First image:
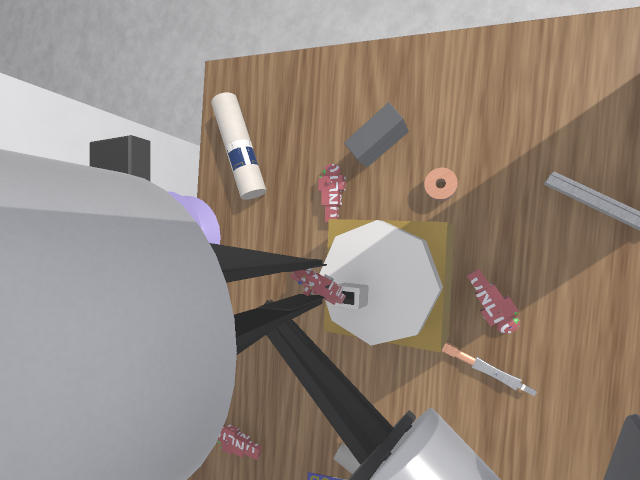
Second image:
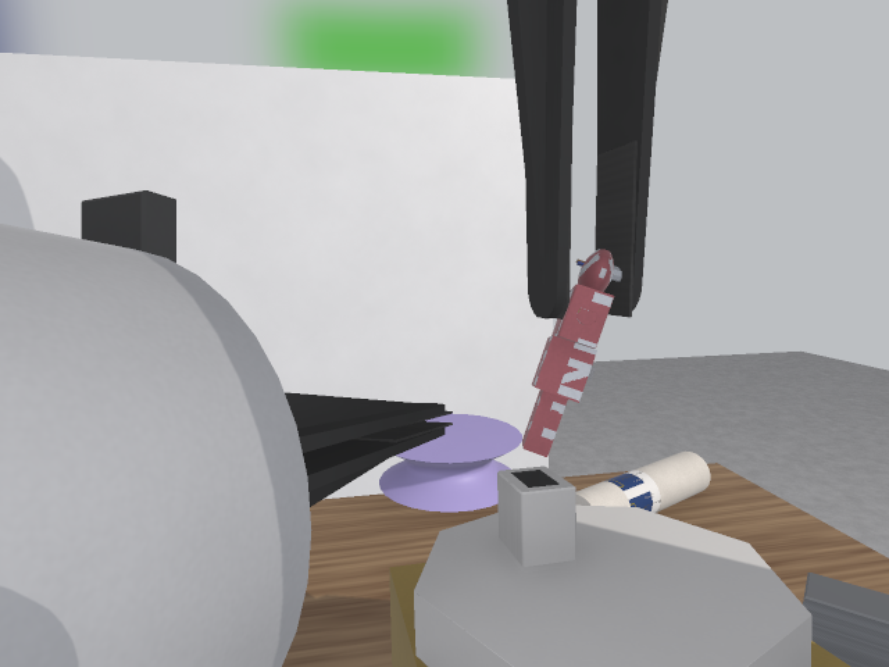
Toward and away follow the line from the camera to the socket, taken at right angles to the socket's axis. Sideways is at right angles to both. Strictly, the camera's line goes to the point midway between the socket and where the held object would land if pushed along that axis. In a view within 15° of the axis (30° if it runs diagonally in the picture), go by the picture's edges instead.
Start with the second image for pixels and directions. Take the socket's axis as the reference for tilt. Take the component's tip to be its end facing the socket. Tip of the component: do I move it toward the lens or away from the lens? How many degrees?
Away from the lens, 7°

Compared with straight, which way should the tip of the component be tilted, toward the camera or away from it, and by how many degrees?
Away from the camera, 7°

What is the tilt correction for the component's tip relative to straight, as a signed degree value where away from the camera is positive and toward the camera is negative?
+7°

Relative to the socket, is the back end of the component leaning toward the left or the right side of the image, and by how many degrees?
Toward the right side, 20 degrees

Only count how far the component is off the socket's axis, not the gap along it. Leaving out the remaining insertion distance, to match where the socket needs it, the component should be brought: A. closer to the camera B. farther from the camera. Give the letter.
A

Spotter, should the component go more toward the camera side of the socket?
Yes
